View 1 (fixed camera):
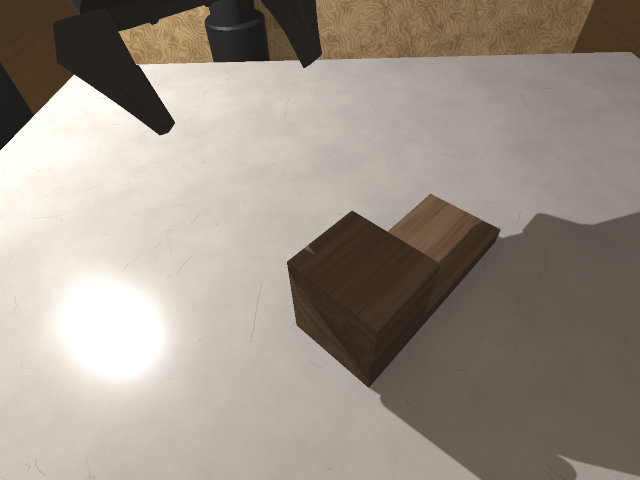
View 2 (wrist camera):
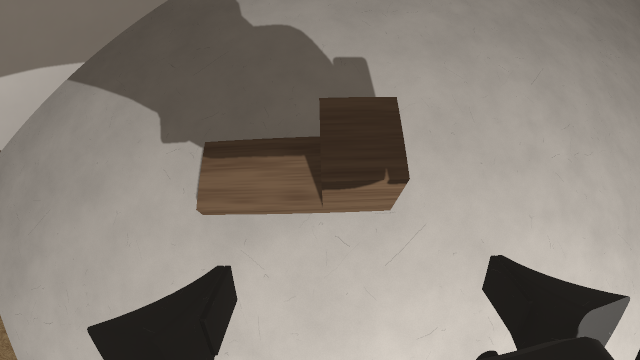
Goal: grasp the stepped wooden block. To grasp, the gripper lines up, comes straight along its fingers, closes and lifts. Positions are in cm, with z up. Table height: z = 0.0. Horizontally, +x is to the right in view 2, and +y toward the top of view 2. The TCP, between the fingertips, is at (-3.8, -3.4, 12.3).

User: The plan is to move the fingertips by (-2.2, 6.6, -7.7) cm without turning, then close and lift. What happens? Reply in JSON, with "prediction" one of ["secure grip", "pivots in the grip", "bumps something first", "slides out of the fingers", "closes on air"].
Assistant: {"prediction": "bumps something first"}
